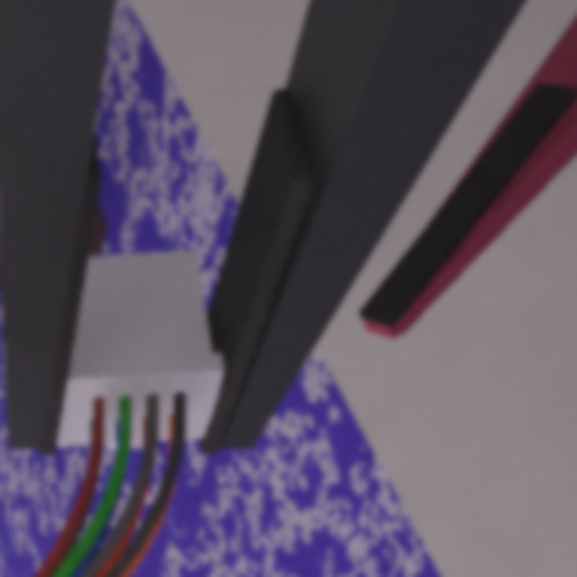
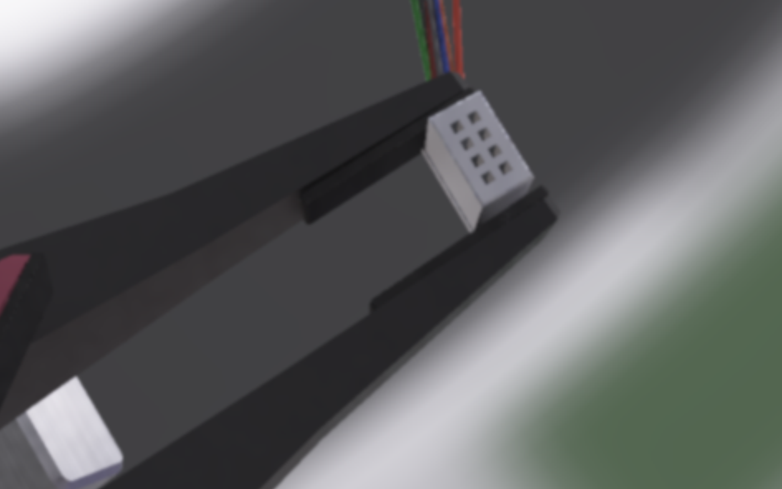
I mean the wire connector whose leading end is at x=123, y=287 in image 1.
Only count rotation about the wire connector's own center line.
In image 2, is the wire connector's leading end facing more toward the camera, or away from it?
Toward
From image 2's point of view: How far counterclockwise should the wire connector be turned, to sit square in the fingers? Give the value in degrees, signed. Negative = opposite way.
4
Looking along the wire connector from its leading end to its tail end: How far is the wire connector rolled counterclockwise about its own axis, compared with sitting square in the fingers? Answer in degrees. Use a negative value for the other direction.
-4
